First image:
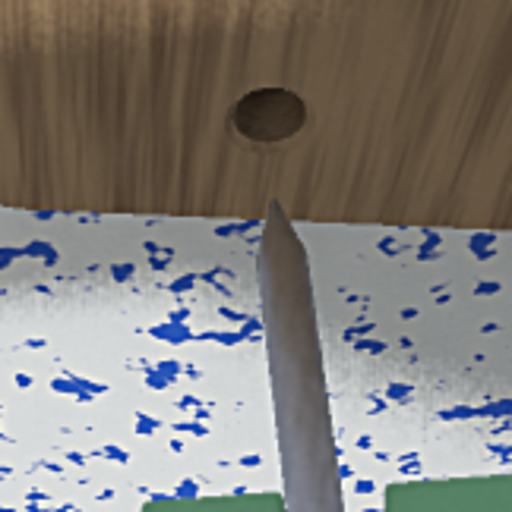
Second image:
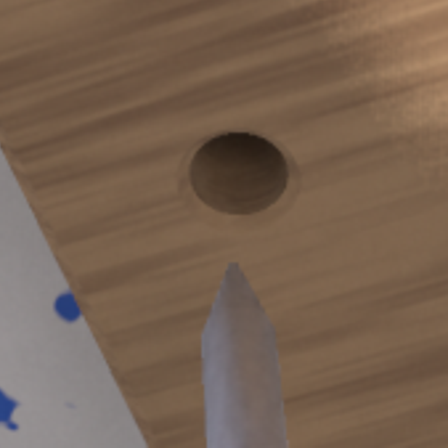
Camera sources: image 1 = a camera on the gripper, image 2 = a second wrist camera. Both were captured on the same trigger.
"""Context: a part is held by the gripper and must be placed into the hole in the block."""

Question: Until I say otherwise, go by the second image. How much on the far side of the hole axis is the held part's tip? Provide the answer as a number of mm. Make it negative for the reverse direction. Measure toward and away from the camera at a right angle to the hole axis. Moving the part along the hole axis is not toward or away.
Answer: 0.0

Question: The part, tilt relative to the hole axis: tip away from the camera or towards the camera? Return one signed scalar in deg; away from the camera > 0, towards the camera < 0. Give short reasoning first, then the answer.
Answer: If it were straight, the part would be seen about 38° from end-on
It's seen about 39° from end-on
Its back end leans 39 - 38 = 1° away from the camera, so its tip points towards the camera
So: -1

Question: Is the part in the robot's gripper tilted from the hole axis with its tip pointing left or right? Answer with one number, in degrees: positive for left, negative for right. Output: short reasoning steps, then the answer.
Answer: Tip at (233, 266)
10 mm back along its center line: (242, 384)
If it were straight, that would be at (228, 381)
The difference has a component of 13.9 px right
At about 18.31 px/mm, that's 13.9 / 18.31 = 0.8 mm
Its back end leans asin(0.8 / 10) = 5° that way, so its tip points left
So: 5

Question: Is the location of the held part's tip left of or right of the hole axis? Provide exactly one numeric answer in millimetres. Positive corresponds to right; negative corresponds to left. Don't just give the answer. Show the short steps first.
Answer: Tip at (233, 266), hole at (238, 181)
Gap along the axis ≈ 8.6 mm
Pushed straight in, it lands at (236, 181)
Its miss has a component of 1.9 px left
Scale that way ≈ 15.66 px/mm
Offset = 1.9 / 15.66 = 0.1 mm
So: -0.1
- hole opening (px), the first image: (270, 122)
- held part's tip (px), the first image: (273, 201)
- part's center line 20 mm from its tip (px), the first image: (299, 394)
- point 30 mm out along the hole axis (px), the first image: (286, 417)
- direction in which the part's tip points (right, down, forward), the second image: [-0.08, -0.42, 0.90]
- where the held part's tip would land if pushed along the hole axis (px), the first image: (269, 123)
